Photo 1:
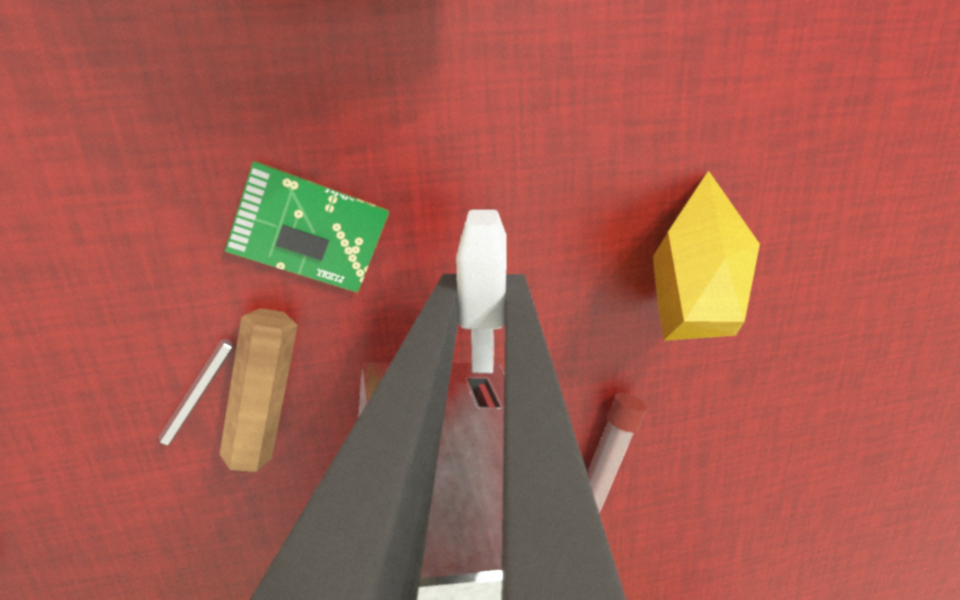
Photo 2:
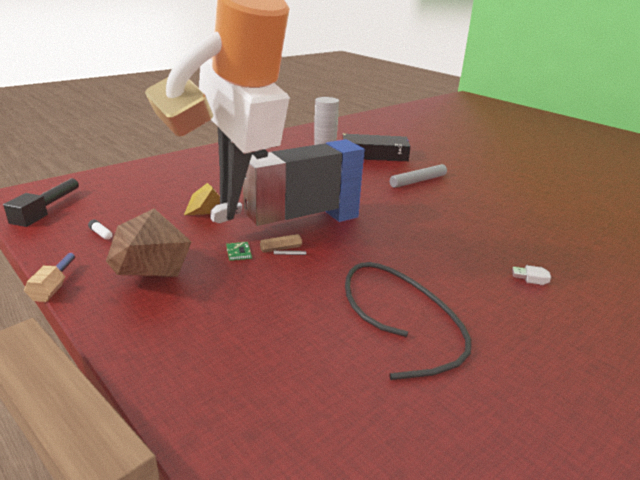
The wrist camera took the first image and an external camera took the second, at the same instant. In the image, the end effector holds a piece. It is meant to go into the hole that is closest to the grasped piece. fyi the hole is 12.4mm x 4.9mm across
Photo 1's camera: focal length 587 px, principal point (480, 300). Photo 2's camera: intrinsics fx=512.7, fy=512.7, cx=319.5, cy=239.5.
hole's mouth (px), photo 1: (483, 392)
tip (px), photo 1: (483, 359)
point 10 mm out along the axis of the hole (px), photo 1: (489, 352)
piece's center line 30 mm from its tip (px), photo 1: (482, 231)
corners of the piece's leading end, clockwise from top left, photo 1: (475, 346), (494, 346), (492, 373), (472, 373)
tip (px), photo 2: (240, 208)
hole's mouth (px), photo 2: (246, 203)
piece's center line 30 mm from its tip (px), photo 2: (215, 215)
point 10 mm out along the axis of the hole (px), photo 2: (237, 205)
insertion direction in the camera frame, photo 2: [0.86, -0.22, 0.46]
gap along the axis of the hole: 6.4 mm
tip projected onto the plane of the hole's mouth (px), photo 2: (246, 206)
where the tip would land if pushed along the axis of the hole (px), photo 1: (479, 384)
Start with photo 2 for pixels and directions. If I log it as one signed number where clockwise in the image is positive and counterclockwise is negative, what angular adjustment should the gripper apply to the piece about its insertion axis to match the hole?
-16°
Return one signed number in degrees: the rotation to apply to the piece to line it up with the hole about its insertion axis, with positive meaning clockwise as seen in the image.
-16
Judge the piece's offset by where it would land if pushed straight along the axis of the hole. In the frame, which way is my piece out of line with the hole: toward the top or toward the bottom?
bottom
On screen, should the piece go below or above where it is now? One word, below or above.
above
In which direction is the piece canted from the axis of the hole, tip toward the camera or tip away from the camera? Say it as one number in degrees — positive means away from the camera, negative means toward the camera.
8
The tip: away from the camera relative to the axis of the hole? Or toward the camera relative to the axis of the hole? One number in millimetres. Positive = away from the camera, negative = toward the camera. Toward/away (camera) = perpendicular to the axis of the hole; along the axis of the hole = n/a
1.6
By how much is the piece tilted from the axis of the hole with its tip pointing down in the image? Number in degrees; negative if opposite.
-4
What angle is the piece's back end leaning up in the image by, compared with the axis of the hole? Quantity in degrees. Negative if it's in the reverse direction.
-4
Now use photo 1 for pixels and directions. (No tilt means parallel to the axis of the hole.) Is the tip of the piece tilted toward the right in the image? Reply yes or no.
yes
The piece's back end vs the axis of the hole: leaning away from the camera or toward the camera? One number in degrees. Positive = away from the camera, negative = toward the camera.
-3
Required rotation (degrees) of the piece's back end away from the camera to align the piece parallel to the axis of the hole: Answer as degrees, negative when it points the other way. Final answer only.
3
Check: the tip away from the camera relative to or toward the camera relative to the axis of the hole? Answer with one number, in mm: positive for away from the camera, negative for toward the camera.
3.3
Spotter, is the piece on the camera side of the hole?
No
